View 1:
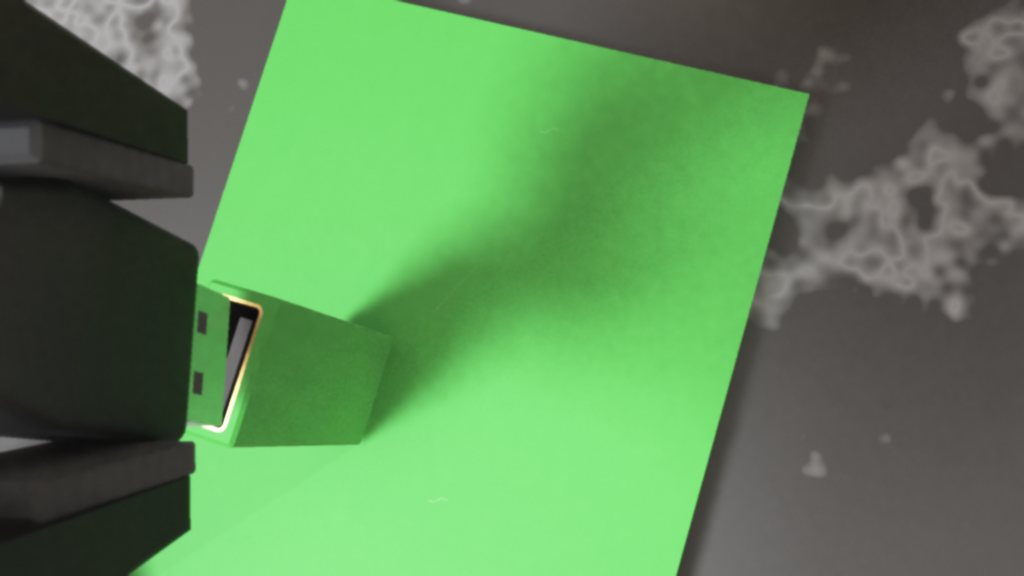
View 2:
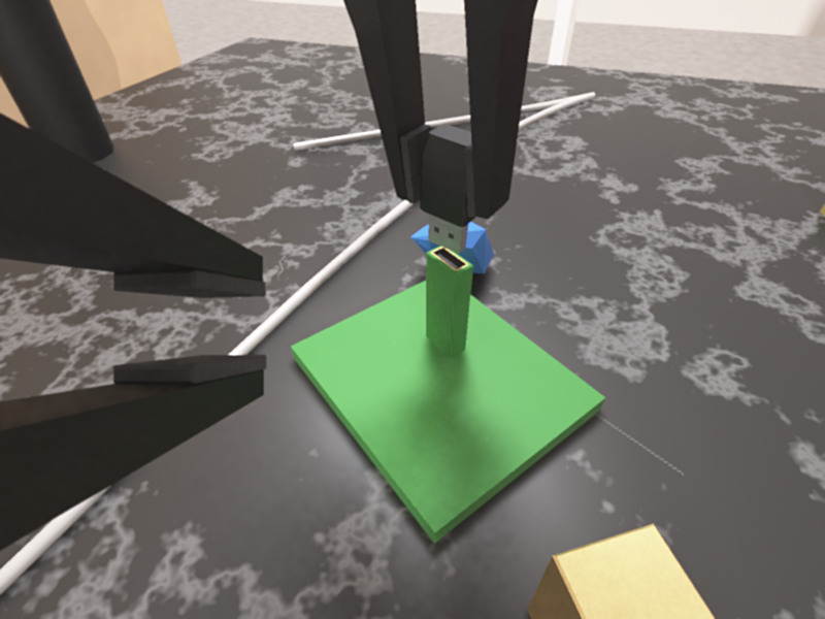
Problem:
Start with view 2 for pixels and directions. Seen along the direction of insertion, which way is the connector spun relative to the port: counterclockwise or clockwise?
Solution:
It's spun counterclockwise.
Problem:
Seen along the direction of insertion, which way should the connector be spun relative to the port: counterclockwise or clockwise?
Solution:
It should be spun clockwise.
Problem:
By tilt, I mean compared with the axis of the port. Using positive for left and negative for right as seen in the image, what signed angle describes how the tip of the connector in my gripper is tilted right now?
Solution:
1.9°
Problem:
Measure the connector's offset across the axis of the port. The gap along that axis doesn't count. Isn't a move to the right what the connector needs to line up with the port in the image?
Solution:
Yes
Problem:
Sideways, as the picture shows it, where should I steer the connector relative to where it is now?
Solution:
Further right
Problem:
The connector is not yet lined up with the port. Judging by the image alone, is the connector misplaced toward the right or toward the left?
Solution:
Toward the left
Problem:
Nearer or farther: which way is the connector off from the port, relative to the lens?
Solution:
Nearer
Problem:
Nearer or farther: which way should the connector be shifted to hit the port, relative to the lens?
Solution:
Farther
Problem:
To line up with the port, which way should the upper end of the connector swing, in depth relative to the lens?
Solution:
Away from the lens
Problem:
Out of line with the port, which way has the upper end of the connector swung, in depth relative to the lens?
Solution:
Toward the lens
